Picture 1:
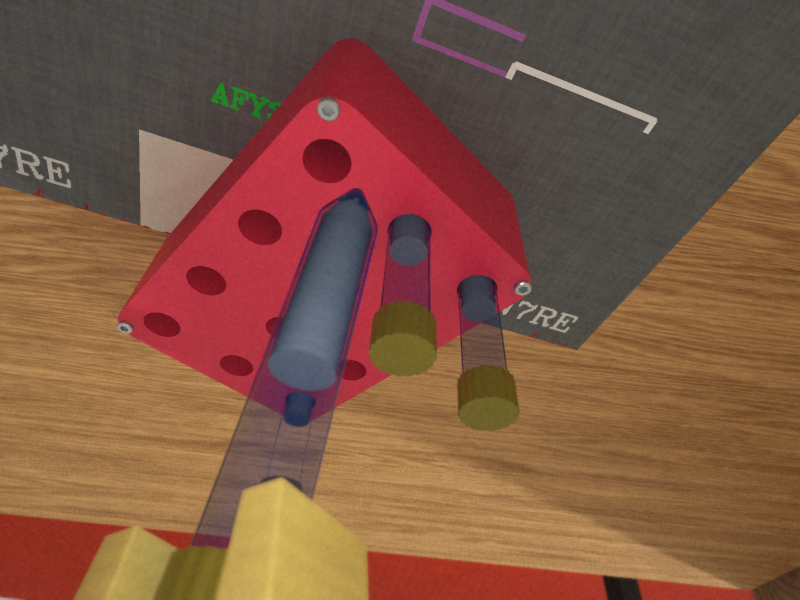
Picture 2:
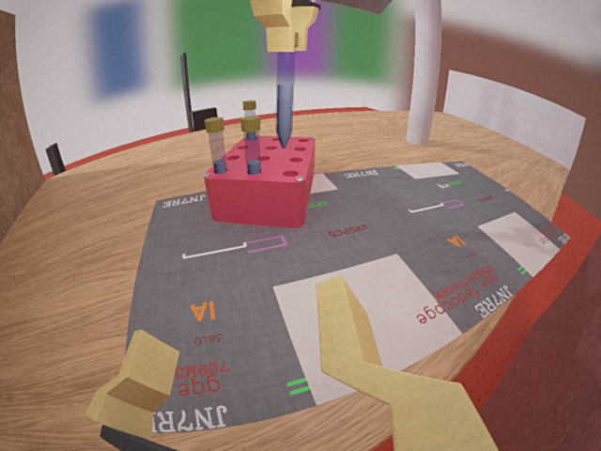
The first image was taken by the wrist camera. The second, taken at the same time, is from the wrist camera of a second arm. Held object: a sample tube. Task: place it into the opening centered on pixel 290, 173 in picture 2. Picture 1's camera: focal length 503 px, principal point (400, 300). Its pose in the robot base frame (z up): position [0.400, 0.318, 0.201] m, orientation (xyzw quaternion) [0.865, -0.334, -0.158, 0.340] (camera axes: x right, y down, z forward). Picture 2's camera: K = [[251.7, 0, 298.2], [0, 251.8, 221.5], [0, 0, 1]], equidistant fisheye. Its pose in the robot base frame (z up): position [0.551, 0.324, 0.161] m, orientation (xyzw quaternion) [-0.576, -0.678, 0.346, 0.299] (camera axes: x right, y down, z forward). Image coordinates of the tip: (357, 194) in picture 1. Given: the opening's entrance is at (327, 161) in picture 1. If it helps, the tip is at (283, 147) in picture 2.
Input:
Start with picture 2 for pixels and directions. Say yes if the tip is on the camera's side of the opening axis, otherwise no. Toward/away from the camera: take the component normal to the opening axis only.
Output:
Yes

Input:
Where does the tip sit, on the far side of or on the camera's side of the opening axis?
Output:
Camera's side

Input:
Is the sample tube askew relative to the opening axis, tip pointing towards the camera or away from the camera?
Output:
Towards

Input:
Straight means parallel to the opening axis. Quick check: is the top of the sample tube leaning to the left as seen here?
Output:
No.

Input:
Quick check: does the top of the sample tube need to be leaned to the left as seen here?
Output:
Yes.

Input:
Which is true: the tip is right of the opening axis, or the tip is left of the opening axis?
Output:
Left

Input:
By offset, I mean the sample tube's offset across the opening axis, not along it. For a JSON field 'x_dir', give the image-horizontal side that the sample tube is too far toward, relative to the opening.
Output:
left
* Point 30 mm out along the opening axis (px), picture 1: (310, 214)
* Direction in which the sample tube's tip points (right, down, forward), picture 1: [0.12, -0.72, 0.68]
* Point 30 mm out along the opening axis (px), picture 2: (290, 145)
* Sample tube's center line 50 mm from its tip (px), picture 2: (285, 92)
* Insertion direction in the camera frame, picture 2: [-0.01, 0.81, 0.58]
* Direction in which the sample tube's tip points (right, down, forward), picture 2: [-0.04, 0.86, 0.51]
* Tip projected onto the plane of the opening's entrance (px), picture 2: (284, 180)
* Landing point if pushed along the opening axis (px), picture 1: (368, 136)
